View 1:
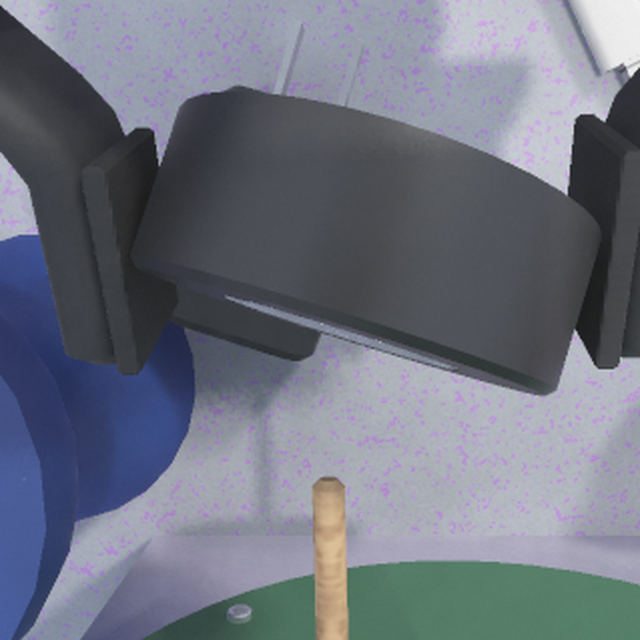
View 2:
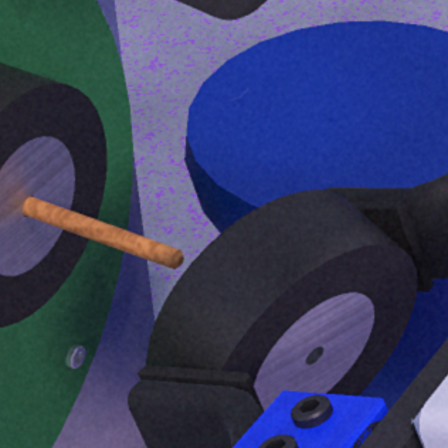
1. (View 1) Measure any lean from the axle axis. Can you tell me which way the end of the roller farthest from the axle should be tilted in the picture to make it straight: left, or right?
Left
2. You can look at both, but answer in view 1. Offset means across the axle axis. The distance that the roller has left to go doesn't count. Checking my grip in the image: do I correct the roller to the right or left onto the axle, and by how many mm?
Left, 1.4 mm
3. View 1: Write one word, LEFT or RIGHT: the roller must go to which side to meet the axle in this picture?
LEFT
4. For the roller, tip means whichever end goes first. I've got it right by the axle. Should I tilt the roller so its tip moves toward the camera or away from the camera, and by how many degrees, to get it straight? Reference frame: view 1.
Tip away from the camera, 9.8°
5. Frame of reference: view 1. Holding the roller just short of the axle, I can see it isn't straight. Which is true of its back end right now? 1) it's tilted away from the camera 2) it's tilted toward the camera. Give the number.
1
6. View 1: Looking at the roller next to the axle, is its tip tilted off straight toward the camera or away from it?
Its tip is tilted off toward the camera.
